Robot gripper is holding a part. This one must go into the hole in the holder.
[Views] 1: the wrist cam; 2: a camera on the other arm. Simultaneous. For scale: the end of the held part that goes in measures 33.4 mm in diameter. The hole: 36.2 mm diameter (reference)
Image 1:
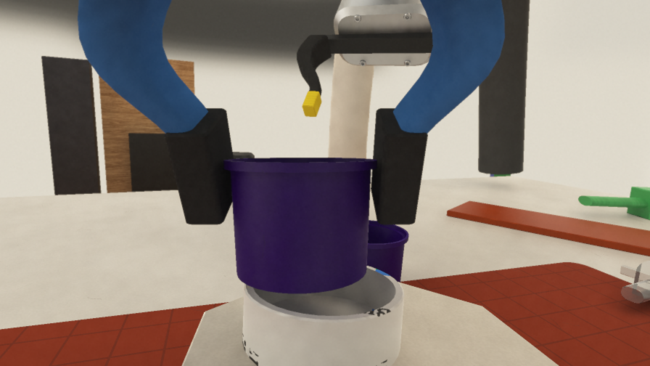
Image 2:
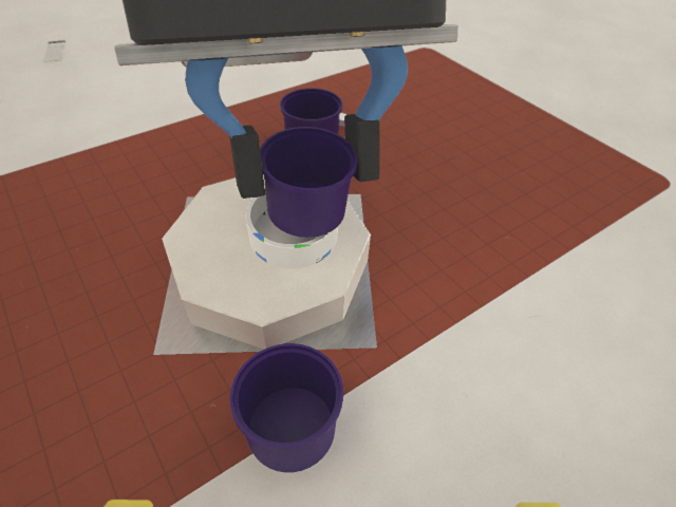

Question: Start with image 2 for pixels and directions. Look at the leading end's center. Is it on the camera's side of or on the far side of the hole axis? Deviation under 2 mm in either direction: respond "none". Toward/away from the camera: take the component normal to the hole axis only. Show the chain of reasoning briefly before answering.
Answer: Image 2: leading end at [306, 208], hole at [292, 212]
Image 1: leading end at [302, 267], hole at [324, 282]
Let g be the gap along the axis, d the offset away from image 2's camera, and s the offset to the right in image 2
s ≈ 6.2 mm
In image 2 it looks 1.3 mm out along the axis: 0.7 g + 0.72 d - 0.02 s = 1.3
In image 1 it looks 3.5 mm out along the axis: 0.93 g - 0.36 d + 0.07 s = 3.5
Solving: g = 3.0 mm, d = -0.9 mm
Final answer: none
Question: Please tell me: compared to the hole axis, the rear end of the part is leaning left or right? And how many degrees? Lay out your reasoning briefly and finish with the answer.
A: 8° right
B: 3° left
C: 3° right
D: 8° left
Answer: Leading end at [306, 208]
20 mm back along its center line: [307, 172]
If it were straight, that would be at [305, 173]
The difference has a component of 2.7 px right
At about 2.51 px/mm, that's 2.7 / 2.51 = 1.1 mm
Its rear end leans asin(1.1 / 20) = 3° that way, so its leading end points left
Final answer: C
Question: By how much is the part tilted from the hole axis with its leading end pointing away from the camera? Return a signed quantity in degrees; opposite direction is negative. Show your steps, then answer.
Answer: Leading end at [306, 208]
20 mm back along its center line: [307, 172]
If it were straight, that would be at [305, 173]
The difference has a component of 0.4 px away from the camera
At about 1.69 px/mm, that's 0.4 / 1.69 = 0.2 mm
Its rear end leans asin(0.2 / 20) = 1° that way, so its leading end points towards the camera
Final answer: -1
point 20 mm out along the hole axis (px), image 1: [328, 205]
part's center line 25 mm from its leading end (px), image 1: [301, 172]
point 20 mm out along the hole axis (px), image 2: [289, 177]
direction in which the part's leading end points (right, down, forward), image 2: [-0.08, 0.64, 0.76]
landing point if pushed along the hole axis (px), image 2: [306, 213]
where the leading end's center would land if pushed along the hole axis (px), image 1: [302, 278]
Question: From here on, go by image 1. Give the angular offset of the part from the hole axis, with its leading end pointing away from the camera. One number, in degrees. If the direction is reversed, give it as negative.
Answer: 0
